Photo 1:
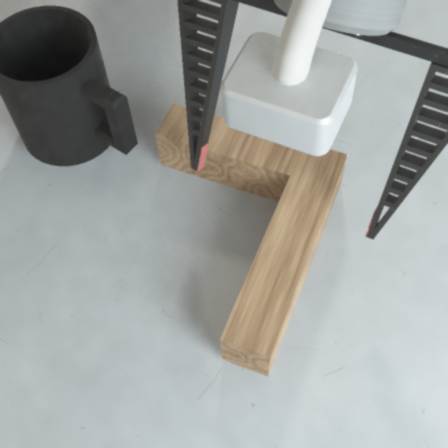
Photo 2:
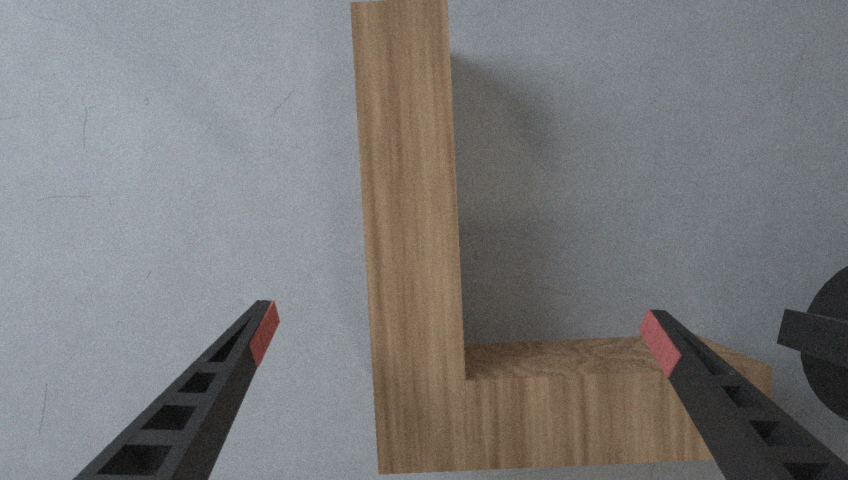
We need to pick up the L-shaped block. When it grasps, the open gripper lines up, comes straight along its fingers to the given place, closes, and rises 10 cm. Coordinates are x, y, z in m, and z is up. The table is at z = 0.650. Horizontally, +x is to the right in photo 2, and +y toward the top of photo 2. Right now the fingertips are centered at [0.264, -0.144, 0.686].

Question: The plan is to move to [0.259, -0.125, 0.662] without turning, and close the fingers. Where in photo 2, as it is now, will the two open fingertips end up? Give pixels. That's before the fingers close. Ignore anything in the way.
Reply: [288, 244] and [590, 251]

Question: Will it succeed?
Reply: Yes.

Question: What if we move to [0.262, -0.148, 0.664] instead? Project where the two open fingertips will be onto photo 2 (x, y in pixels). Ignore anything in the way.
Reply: [295, 308] and [600, 316]

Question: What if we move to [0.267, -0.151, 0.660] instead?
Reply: [314, 313] and [608, 321]
